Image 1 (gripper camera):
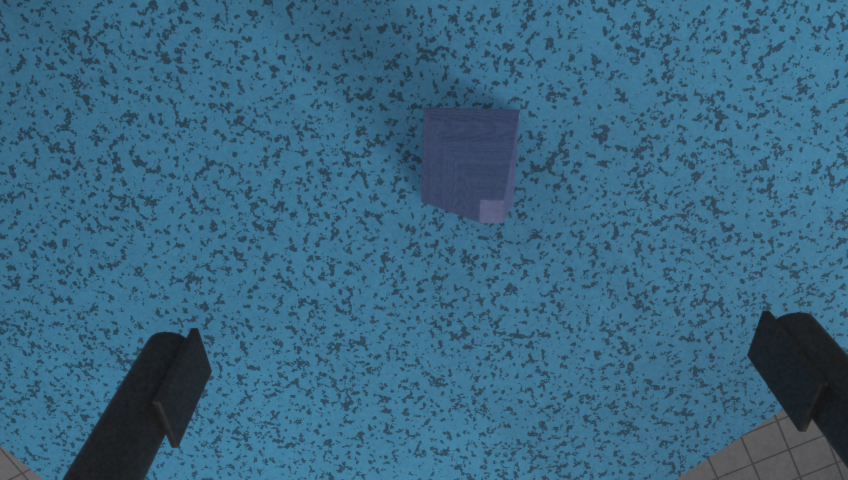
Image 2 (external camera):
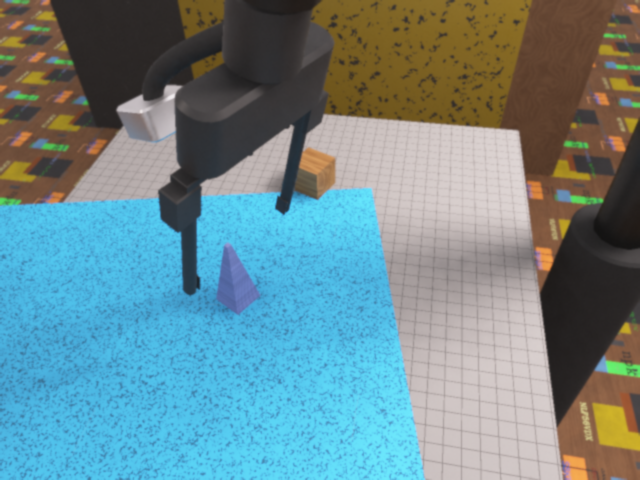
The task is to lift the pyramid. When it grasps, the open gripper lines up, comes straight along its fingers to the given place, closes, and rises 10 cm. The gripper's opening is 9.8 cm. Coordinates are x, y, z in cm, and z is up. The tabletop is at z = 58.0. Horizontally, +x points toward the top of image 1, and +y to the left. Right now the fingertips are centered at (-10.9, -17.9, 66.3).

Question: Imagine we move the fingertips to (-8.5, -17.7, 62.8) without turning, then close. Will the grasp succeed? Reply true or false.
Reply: true

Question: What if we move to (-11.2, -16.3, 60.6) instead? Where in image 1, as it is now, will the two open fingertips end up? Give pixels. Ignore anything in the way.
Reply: (227, 261) and (579, 249)

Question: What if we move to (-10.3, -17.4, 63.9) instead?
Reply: (223, 269) and (673, 253)

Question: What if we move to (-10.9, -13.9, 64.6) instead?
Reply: (53, 309) and (516, 294)
